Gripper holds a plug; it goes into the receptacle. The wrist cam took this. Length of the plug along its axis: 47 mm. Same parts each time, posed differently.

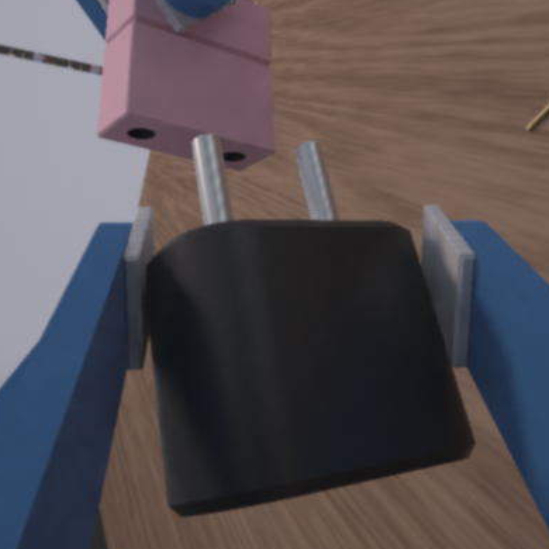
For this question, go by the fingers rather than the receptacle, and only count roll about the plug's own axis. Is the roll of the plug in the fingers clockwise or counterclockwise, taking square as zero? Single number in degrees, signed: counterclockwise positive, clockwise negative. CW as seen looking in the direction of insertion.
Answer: -28

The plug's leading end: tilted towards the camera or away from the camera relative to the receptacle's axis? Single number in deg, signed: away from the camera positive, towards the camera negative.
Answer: 2
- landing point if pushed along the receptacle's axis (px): (257, 115)

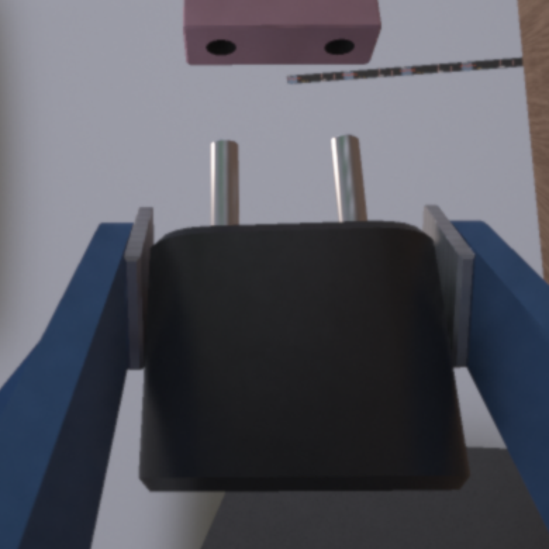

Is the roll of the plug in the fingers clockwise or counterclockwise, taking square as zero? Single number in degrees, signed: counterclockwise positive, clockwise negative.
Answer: 5

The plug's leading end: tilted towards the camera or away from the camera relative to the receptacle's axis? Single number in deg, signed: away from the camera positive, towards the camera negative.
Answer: 0
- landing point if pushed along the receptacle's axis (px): (280, 68)

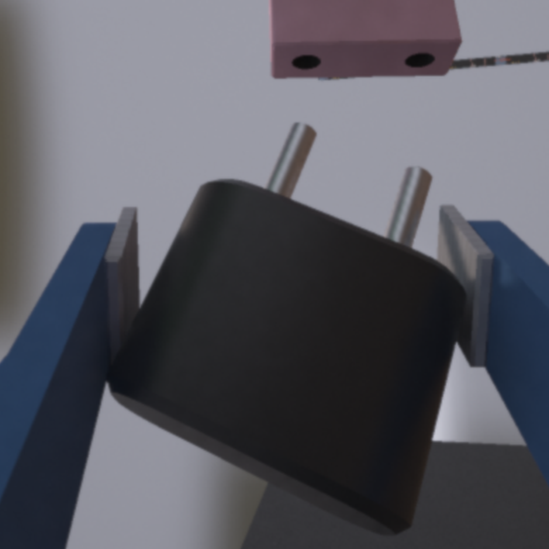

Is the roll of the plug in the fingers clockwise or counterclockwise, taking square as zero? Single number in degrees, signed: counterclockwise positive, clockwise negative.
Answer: -1

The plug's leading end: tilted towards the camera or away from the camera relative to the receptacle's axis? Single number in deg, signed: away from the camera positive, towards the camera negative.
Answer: 9
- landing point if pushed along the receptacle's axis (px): (352, 65)

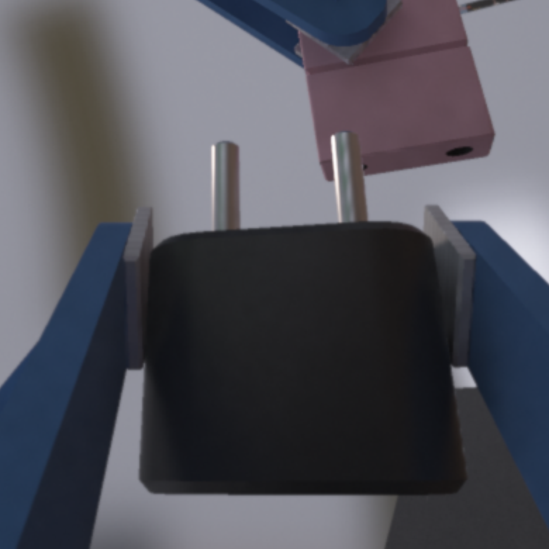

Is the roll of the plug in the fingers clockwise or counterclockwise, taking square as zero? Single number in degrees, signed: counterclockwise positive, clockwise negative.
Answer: 12

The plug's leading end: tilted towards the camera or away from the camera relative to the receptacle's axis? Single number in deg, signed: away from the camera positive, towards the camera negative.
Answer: 2
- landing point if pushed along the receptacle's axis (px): (283, 133)

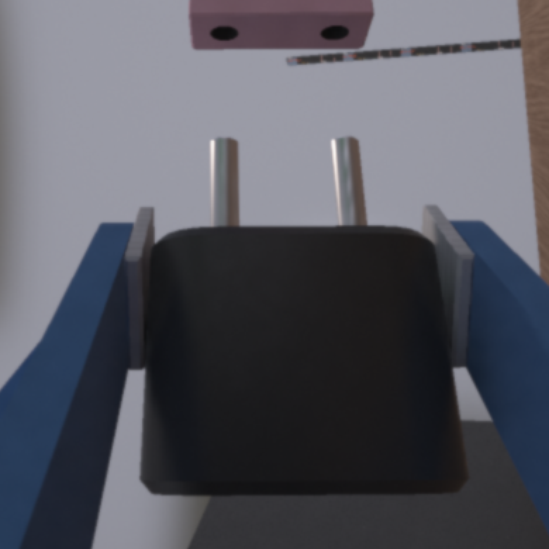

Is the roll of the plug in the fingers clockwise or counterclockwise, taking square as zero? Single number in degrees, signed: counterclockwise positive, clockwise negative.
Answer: 0

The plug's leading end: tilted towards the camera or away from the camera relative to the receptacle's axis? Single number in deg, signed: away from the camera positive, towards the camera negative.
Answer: 0
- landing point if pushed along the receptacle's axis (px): (279, 33)

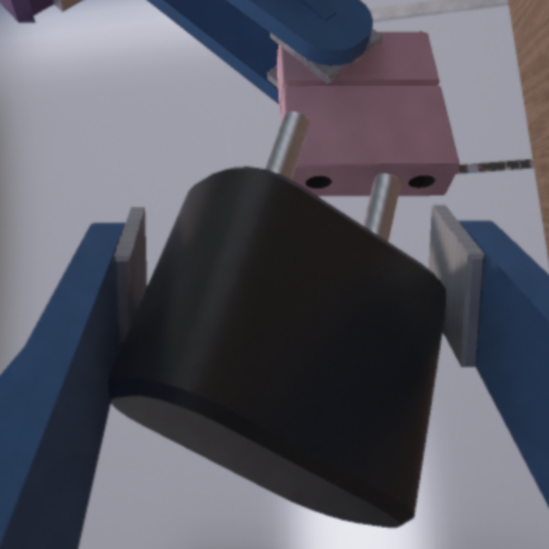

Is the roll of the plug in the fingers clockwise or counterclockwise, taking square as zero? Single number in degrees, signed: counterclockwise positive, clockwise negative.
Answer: -31

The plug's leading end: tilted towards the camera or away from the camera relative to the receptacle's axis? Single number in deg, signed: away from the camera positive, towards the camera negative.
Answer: 5
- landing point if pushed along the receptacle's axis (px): (341, 129)

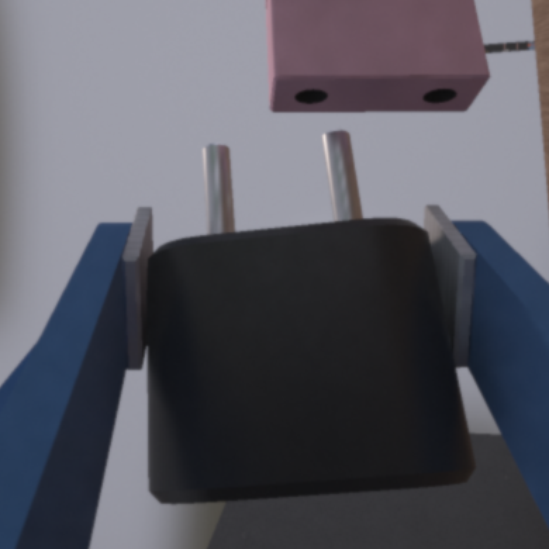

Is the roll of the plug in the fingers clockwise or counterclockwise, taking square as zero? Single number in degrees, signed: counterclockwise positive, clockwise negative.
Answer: 8

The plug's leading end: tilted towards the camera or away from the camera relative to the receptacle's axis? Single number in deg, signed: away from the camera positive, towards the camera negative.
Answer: -1
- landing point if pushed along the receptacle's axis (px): (274, 124)

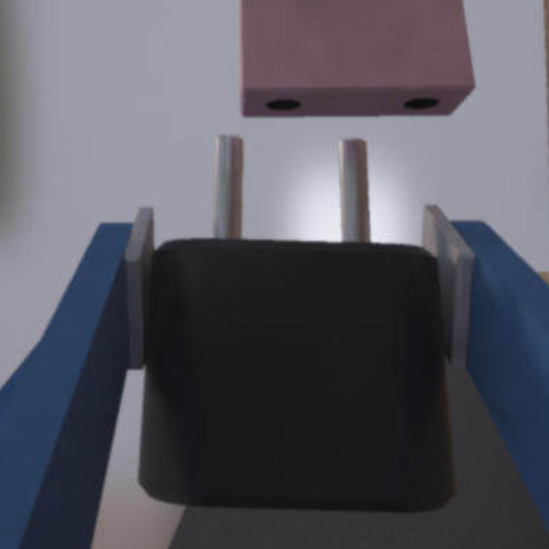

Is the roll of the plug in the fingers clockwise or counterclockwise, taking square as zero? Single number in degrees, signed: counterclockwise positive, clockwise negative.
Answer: 0

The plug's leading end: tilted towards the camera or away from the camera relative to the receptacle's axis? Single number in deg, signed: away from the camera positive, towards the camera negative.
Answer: 0
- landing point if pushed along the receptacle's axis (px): (290, 132)
